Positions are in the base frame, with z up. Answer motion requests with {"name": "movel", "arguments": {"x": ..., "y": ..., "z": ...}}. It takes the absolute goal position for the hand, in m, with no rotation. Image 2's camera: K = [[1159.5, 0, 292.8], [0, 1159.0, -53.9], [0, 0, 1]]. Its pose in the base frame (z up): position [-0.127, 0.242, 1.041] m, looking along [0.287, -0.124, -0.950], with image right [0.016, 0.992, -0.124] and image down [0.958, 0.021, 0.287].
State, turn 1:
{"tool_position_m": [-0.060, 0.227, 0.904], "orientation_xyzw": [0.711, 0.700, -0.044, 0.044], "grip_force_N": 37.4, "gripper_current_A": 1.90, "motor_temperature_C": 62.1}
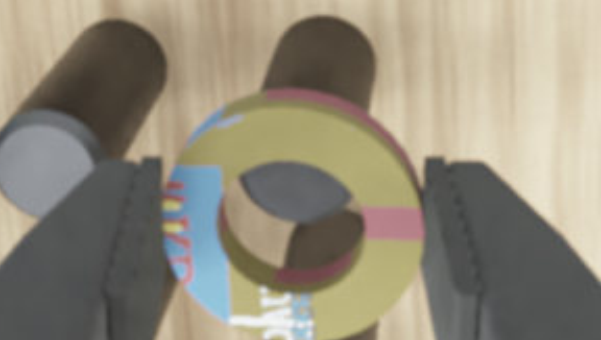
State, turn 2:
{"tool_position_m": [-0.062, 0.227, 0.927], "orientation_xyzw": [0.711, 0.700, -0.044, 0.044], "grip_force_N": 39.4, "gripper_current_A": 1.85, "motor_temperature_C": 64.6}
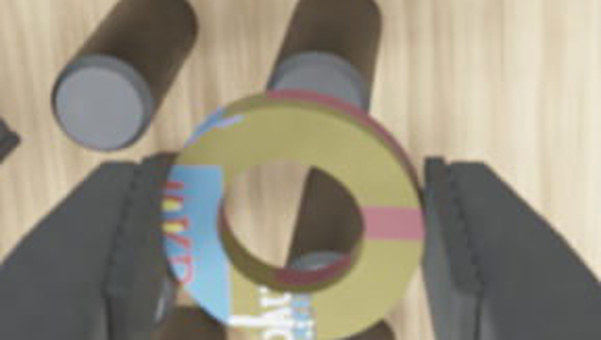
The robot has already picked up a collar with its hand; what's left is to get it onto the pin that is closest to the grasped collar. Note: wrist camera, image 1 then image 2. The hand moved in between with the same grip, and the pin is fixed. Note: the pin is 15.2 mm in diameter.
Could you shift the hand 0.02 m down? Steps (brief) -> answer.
Now at [-0.062, 0.227, 0.927]
Move by [0.000, 0.000, -0.020]
x: -0.062 + 0.000 = -0.062
y: 0.227 + 0.000 = 0.227
z: 0.927 - 0.020 = 0.907
So: {"name": "movel", "arguments": {"x": -0.062, "y": 0.227, "z": 0.907}}
